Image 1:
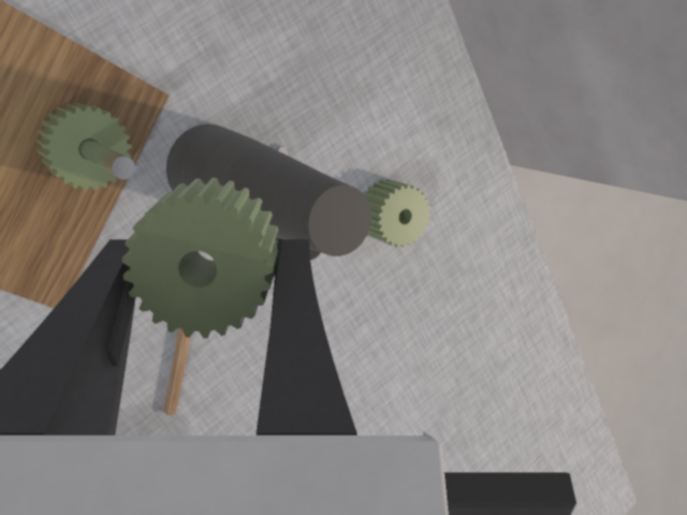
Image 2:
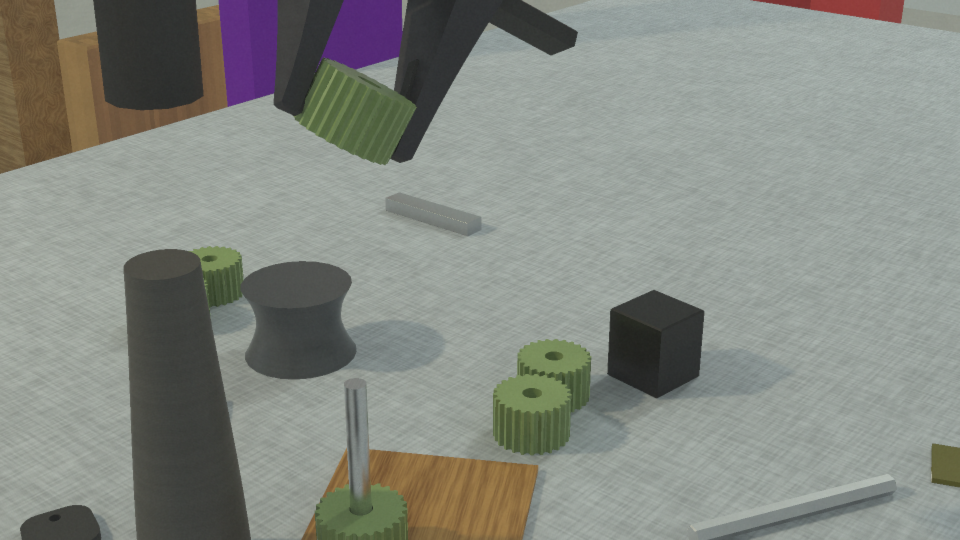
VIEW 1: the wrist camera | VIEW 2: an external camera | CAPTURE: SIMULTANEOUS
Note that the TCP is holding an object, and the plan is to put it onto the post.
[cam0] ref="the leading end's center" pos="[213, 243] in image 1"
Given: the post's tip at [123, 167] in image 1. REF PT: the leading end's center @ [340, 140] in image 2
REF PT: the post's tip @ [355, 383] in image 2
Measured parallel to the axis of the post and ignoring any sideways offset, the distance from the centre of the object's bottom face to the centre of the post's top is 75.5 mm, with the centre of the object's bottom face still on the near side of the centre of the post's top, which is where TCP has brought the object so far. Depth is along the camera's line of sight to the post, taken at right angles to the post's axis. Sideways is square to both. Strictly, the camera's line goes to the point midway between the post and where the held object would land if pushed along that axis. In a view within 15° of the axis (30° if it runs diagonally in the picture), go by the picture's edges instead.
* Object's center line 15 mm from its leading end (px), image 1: [200, 264]
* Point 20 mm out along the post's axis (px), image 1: [142, 178]
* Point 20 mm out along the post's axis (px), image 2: [352, 324]
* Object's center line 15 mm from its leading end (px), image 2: [364, 92]
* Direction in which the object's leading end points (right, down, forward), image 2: [-0.47, 0.86, 0.18]
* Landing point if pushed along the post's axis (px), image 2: [352, 374]
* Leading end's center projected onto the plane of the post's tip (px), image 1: [122, 186]
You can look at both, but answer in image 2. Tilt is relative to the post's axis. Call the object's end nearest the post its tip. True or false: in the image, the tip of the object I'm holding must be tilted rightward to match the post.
True
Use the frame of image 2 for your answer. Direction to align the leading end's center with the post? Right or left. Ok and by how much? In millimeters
Right, 1 mm
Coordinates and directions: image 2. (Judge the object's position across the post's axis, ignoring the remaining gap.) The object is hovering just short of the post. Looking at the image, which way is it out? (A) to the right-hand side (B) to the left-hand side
B
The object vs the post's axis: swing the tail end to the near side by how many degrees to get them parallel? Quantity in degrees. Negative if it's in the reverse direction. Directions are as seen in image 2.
8.9
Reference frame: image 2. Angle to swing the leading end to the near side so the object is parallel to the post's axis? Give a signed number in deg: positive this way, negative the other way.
-8.9
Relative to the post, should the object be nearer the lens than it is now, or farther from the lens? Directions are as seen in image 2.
Nearer
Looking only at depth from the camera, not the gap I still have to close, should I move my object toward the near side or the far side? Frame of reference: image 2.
Toward the near side.
